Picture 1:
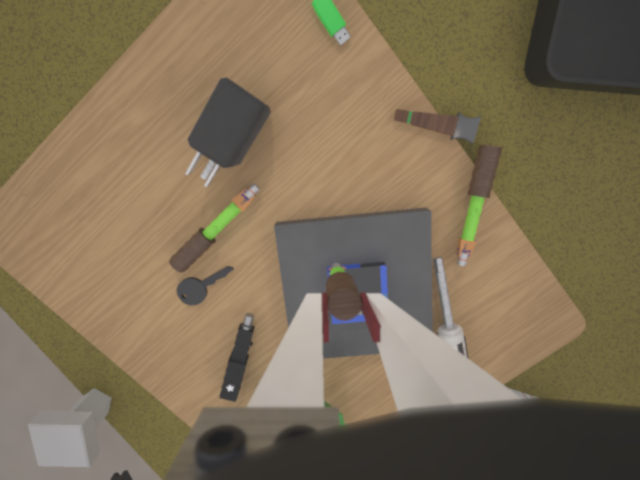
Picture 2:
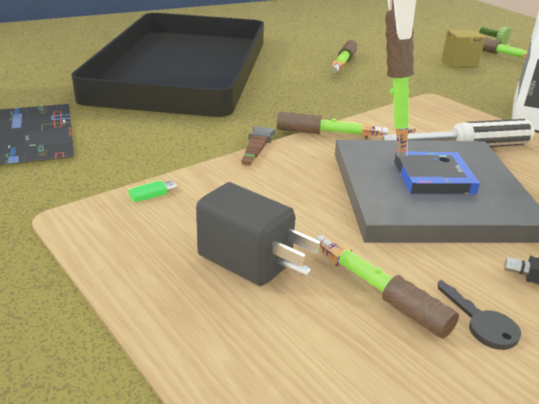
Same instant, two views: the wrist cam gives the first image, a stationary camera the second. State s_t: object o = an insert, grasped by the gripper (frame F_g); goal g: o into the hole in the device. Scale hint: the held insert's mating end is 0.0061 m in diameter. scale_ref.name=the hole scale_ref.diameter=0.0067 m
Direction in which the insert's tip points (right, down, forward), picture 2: [0.14, 0.84, 0.53]
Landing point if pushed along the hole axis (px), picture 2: (397, 177)

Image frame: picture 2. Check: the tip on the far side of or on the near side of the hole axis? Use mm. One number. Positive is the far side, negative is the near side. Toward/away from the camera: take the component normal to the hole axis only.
-34.1

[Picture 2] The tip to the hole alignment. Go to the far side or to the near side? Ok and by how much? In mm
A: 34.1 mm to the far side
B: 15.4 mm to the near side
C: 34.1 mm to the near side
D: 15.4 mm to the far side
A
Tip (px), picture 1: (336, 267)
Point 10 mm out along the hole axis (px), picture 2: (447, 145)
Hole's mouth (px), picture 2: (444, 159)
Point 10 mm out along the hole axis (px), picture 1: (375, 312)
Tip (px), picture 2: (402, 154)

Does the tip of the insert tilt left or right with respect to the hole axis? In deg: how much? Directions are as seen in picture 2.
9.9° right

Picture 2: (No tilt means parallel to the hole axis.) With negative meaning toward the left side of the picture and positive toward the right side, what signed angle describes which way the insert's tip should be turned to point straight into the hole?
-9.9°
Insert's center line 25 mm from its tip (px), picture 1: (338, 276)
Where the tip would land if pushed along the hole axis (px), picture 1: (335, 259)
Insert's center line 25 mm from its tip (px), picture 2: (401, 114)

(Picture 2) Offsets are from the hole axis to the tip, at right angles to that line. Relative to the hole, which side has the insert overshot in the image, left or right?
Left
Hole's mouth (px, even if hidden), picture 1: (373, 305)

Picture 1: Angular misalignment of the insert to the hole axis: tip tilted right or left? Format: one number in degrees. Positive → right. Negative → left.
-2.2

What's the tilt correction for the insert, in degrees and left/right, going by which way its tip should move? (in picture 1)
2.2° right
